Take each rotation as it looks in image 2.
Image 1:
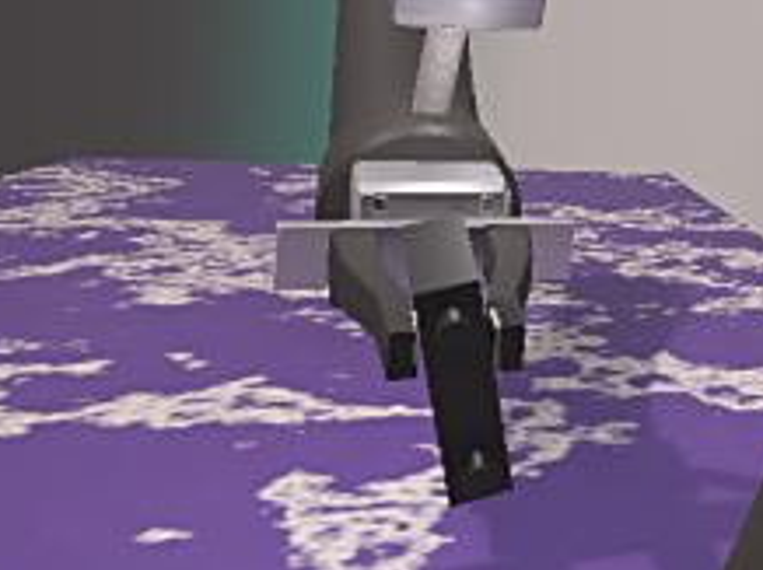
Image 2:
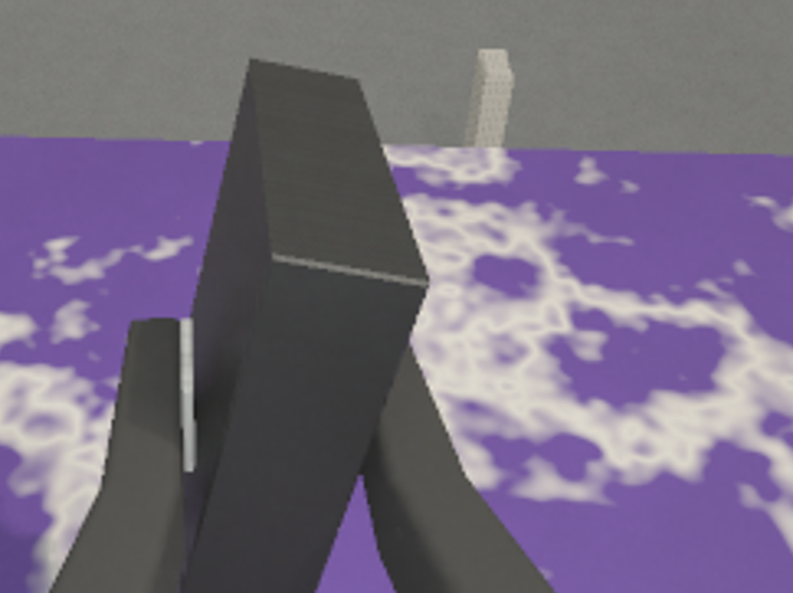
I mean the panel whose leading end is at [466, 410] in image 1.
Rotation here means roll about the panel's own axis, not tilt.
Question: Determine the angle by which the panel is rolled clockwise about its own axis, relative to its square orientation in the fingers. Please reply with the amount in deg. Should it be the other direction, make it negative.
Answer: 12

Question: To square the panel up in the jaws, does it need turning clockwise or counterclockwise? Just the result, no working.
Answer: counterclockwise
